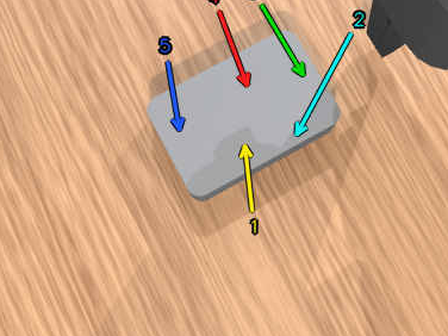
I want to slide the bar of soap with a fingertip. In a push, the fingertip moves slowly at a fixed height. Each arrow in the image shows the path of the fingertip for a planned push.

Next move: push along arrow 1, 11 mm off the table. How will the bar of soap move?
It slides along with almost no turn.
